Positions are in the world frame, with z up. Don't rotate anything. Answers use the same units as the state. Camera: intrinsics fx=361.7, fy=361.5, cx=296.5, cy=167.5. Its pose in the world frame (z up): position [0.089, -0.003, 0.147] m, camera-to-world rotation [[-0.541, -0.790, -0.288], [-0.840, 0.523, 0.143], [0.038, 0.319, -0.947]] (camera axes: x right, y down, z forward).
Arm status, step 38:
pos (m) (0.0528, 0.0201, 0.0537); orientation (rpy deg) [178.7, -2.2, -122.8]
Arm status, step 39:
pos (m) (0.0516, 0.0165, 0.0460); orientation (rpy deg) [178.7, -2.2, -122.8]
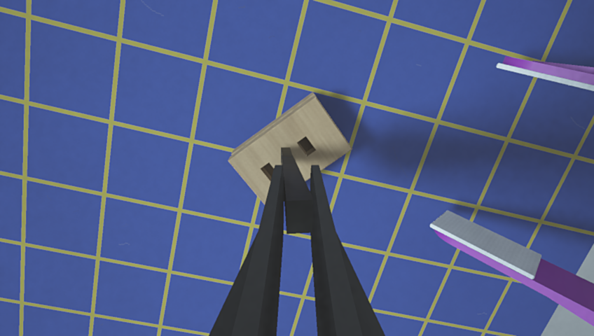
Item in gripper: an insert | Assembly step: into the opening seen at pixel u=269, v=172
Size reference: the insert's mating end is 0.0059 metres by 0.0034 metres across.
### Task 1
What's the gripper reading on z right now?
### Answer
0.0460 m
